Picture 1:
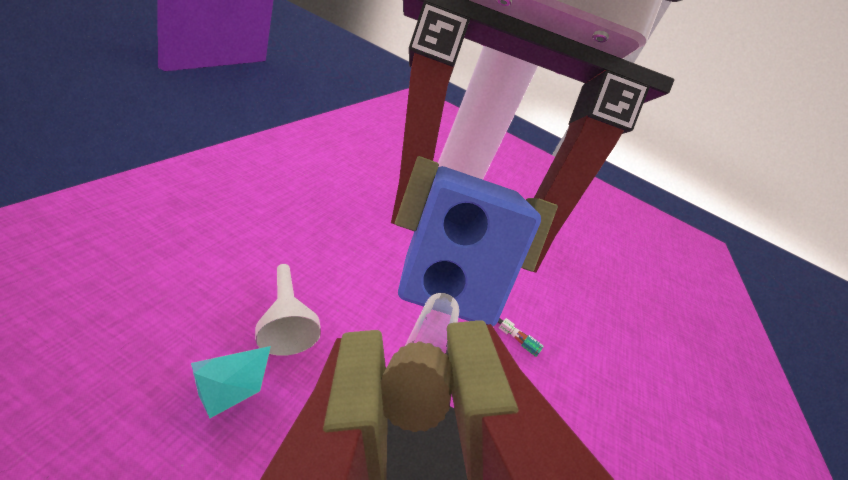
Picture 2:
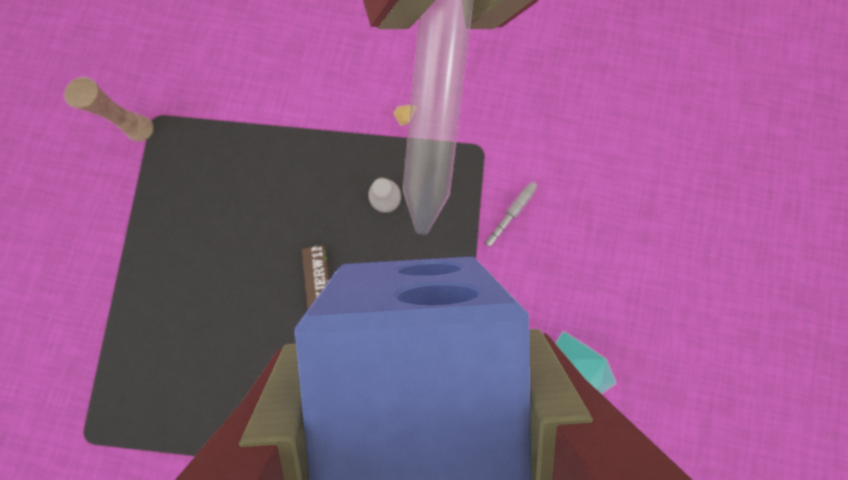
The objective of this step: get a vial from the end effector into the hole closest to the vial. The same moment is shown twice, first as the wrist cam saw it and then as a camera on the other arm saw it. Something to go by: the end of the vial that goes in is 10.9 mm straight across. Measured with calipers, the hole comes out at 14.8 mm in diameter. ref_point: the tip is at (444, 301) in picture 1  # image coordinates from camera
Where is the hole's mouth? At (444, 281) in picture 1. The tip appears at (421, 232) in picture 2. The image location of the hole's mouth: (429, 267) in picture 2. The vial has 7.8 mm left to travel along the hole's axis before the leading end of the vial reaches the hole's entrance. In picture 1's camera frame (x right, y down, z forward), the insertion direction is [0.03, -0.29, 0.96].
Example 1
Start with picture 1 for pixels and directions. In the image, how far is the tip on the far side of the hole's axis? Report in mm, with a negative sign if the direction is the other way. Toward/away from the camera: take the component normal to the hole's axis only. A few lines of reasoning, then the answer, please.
Picture 1: tip at (444, 301), hole at (444, 281)
Picture 2: tip at (421, 232), hole at (429, 267)
Let g be the gap along the axis, d the offset away from picture 1's camera, and s the offset to the right in picture 1
s ≈ -0.2 mm
In picture 1 it looks 6.6 mm out along the axis: 0.38 g + 0.92 d = 6.6
In picture 2 it looks 8.4 mm out along the axis: 0.98 g + 0.19 d - 0.09 s = 8.4
Solving: g = 7.8 mm, d = 4.0 mm
Final answer: +4.0
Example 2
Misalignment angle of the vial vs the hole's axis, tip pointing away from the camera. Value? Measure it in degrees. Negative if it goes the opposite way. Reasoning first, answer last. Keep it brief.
If it were straight, the vial would be seen about 25° from end-on
It's seen about 16° from end-on
Its back end leans 25 - 16 = 9° towards the camera, so its tip points away from the camera
Final answer: +9
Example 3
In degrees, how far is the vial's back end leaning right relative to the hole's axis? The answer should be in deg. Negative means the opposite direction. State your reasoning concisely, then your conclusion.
Tip at (444, 301)
50 mm back along its center line: (424, 364)
If it were straight, that would be at (447, 399)
The difference has a component of 22.1 px left
At about 4.6 px/mm, that's 22.1 / 4.6 = 4.8 mm
Its back end leans asin(4.8 / 50) = 6° that way, so its tip points right
Final answer: -6
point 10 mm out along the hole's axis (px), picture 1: (444, 293)
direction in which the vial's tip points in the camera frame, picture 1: [0.14, -0.13, 0.98]
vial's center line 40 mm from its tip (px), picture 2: (441, 53)
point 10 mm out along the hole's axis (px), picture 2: (427, 225)
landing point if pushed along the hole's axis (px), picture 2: (423, 264)
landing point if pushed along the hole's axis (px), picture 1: (444, 292)
